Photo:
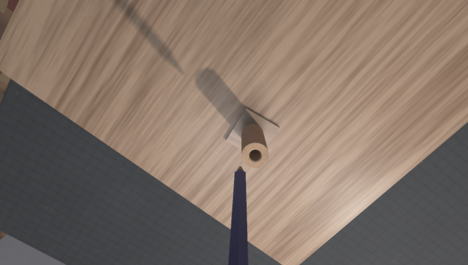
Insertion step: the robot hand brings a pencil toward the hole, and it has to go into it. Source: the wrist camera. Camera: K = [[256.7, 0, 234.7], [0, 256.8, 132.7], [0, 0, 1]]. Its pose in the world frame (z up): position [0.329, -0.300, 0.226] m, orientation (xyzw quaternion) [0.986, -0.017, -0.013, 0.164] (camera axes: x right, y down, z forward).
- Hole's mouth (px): (255, 155)
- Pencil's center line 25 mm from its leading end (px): (240, 181)
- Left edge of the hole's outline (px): (249, 155)
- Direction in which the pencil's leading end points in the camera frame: [0.03, -0.28, 0.96]
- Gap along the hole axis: 9 mm
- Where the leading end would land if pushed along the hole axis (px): (240, 160)
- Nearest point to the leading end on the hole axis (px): (255, 160)
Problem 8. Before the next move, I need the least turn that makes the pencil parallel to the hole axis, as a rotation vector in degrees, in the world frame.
[3, 0, 0]
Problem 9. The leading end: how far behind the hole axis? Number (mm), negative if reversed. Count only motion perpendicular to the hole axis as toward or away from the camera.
+4
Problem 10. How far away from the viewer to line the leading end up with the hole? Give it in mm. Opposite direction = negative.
-4
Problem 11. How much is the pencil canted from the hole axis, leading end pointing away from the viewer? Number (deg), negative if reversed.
+3
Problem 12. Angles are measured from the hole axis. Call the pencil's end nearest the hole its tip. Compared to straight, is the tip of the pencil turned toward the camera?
No
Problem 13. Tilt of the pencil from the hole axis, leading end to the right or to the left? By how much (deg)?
0°
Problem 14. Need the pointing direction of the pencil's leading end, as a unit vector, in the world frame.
[0.01, -0.04, -1.00]
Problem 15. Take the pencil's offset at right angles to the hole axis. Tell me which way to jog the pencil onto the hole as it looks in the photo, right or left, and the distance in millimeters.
Right, 12 millimeters
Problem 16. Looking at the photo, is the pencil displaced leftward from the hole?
Yes
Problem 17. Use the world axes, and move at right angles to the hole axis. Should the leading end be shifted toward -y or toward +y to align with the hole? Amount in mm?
4 mm +y
